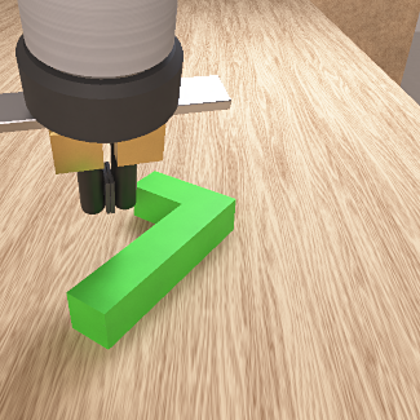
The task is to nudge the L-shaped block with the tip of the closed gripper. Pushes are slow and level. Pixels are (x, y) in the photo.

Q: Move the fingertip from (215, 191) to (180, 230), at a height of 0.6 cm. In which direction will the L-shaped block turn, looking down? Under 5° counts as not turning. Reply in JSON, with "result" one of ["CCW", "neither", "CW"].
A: {"result": "neither"}
